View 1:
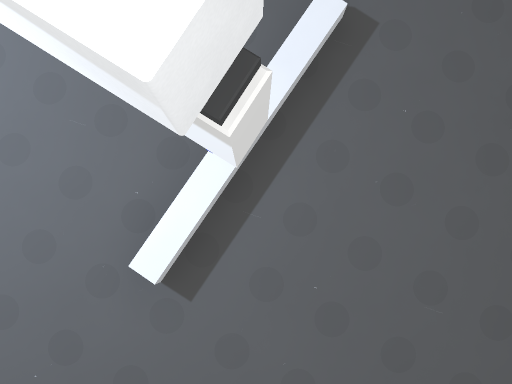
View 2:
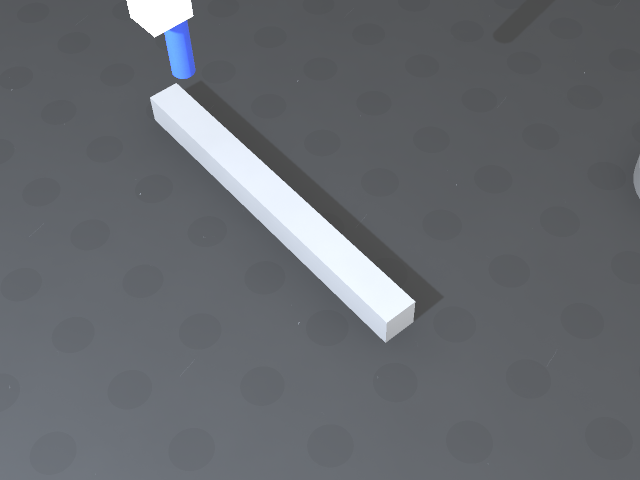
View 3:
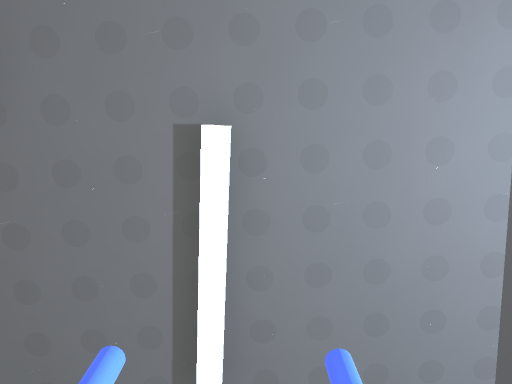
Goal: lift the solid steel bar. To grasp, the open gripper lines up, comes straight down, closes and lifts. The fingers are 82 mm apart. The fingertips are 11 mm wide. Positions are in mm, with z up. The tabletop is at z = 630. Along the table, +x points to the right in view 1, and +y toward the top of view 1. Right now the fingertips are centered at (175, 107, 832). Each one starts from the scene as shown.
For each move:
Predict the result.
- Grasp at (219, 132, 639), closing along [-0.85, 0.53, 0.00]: It's held firmly, and lifts cleanly.
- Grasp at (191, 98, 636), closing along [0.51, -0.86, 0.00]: It slips out of the fingers as they lift.
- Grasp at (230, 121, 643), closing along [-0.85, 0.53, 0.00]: It's held firmly, and lifts cleanly.
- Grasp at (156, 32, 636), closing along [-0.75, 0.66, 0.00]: It swings in the fingers, since they grip too far from its center of mass.
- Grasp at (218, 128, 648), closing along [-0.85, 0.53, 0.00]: It's held firmly, and lifts cleanly.
